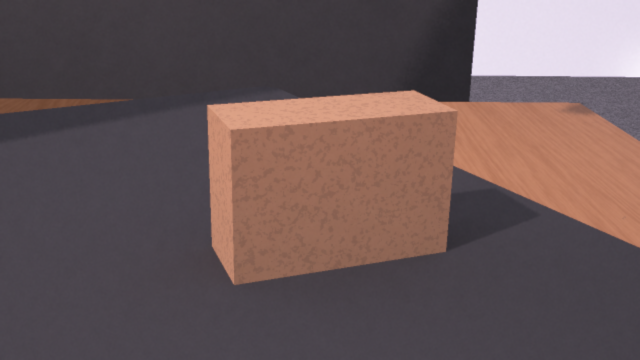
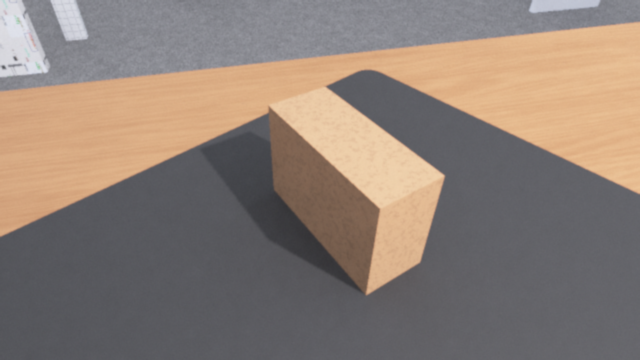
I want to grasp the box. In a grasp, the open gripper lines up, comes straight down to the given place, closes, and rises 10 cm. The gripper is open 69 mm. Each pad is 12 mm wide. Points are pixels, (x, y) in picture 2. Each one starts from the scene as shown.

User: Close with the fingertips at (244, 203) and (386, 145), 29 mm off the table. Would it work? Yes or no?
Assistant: Yes

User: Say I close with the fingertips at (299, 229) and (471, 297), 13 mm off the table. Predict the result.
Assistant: It slips out as the fingers close.

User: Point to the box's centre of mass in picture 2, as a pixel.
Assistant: (344, 183)

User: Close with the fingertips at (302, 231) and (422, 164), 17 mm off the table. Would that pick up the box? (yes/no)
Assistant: yes

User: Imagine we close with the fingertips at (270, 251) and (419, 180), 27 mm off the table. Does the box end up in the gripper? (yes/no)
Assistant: yes

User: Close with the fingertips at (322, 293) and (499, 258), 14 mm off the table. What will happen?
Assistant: It slips out as the fingers close.
